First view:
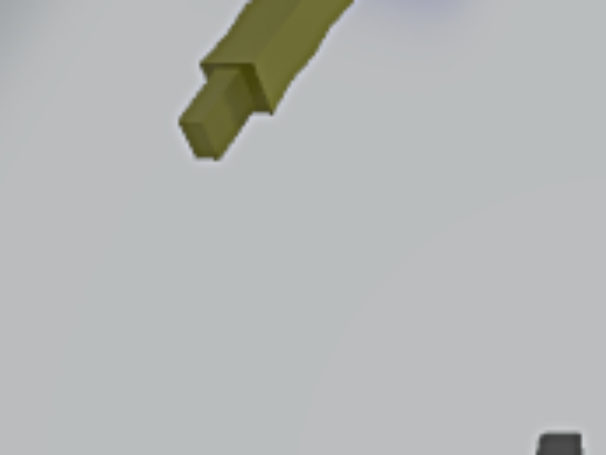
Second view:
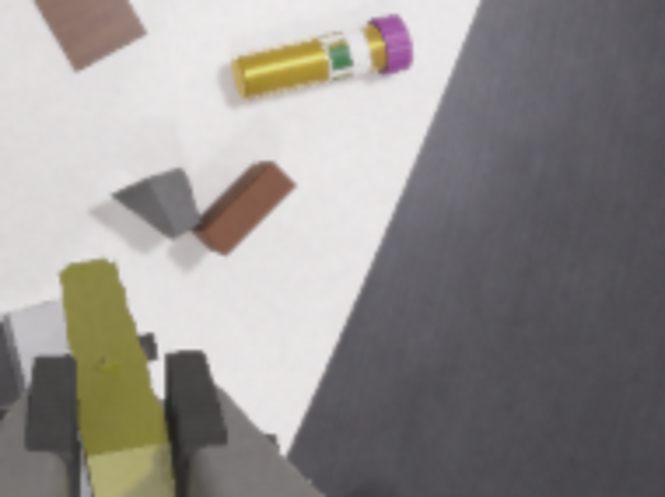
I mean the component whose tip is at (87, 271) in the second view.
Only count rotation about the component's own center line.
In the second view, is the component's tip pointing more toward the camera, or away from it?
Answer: Away

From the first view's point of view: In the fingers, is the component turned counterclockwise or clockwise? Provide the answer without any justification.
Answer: Clockwise
